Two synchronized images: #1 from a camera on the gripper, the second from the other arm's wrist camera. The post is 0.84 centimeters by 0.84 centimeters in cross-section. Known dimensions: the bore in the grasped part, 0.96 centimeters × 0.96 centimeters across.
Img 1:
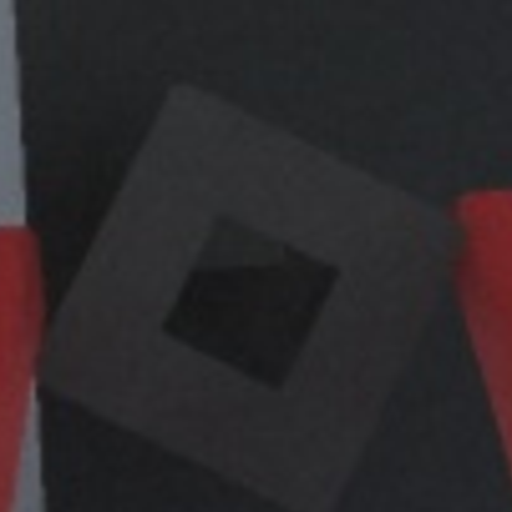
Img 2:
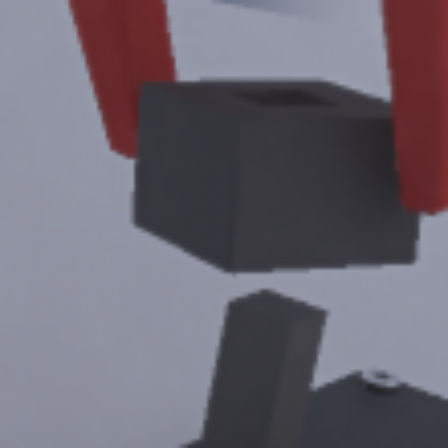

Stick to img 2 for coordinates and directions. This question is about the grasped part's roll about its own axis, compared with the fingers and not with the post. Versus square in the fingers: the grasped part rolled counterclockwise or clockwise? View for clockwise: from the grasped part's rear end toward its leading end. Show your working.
Across its leading end, its midline runs from (175,248) to (362,239)
Square in the fingers, that would run from (214,260) to (322,227)
So it's rolled about 31° clockwise
So: clockwise
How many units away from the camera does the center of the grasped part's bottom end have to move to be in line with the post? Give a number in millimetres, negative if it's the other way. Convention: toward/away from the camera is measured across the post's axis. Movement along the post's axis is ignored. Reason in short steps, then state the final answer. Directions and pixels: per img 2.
Leading end at (270,243), post at (278,305)
Gap along the axis ≈ 8.2 mm
Pushed straight on, it lands at (256,313)
Its miss has a component of 11.6 px toward the camera
Scale that way ≈ 2.7 px/mm
Offset = 11.6 / 2.7 = 4.3 mm
So: 4.3
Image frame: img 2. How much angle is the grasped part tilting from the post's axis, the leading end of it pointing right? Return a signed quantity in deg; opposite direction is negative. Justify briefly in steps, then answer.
Leading end at (270,243)
10 mm back along its center line: (278,153)
If it were straight, that would be at (288,155)
The difference has a component of 10.3 px left
At about 9.27 px/mm, that's 10.3 / 9.27 = 1.1 mm
Its rear end leans asin(1.1 / 10) = 6° that way, so its leading end points right
So: 6
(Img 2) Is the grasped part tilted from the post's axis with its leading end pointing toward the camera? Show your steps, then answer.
If it were straight, the grasped part would be seen about 74° from end-on
It's seen about 77° from end-on
Its rear end leans 77 - 74 = 3° away from the camera, so its leading end points toward the camera
So: yes
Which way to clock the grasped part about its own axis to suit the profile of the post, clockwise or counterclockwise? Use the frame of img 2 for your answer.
counterclockwise
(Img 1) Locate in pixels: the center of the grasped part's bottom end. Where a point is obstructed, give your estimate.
(249,281)
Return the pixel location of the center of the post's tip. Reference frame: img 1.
(233,218)
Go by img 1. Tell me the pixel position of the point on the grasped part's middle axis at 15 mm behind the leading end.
(250,299)
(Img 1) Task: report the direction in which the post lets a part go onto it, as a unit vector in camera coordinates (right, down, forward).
[-0.15, 0.08, 0.99]
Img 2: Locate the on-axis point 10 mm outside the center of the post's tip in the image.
(295,221)
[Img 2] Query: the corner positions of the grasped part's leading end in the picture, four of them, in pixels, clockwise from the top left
(127,223), (308,215), (420,264), (227,275)
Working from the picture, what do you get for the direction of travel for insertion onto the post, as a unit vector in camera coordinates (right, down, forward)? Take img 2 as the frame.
[-0.17, 0.92, 0.36]
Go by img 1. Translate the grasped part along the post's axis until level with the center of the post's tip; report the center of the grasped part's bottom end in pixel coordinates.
(236,274)
